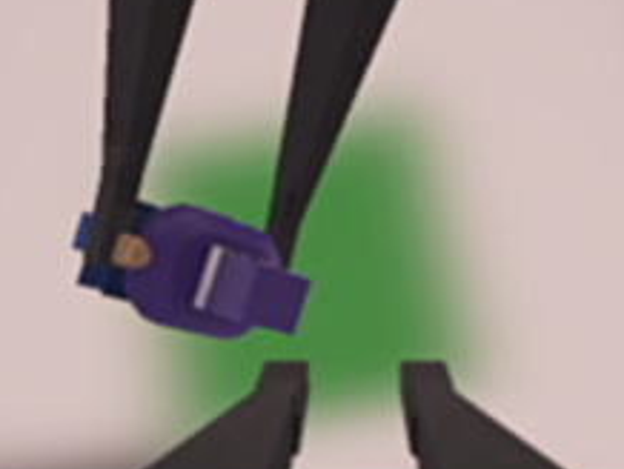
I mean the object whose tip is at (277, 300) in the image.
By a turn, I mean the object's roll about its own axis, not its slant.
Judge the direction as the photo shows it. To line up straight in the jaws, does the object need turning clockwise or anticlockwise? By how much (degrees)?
anticlockwise, 6°
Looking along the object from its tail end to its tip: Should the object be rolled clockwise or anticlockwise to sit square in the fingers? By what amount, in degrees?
clockwise, 6°
